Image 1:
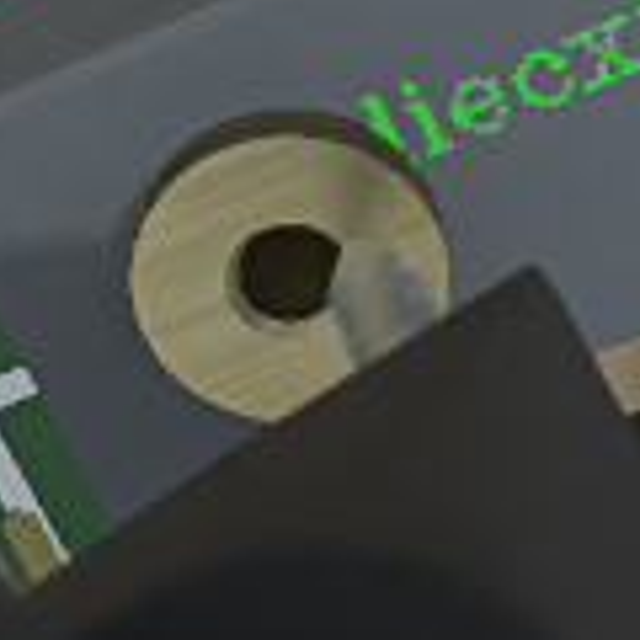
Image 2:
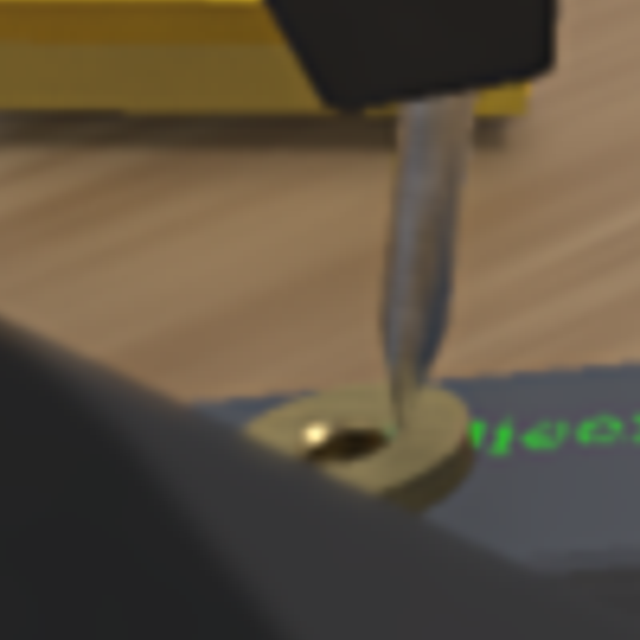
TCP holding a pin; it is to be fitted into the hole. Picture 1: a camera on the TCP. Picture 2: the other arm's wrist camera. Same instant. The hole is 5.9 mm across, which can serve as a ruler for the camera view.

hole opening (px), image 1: [289, 281]
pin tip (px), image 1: [350, 245]
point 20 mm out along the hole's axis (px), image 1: [289, 554]
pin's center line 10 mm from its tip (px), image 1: [386, 315]
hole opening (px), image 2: [344, 440]
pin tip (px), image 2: [401, 427]
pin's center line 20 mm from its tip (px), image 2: [432, 150]
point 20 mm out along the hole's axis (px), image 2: [292, 177]
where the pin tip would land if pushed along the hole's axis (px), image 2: [402, 430]
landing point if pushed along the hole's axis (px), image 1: [349, 242]
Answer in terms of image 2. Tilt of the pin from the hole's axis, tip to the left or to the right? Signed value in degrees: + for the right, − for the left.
-16.3
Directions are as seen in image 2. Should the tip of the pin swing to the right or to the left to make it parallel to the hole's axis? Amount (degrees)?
right, 16.3°
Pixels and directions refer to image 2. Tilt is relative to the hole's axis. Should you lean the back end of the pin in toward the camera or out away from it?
toward
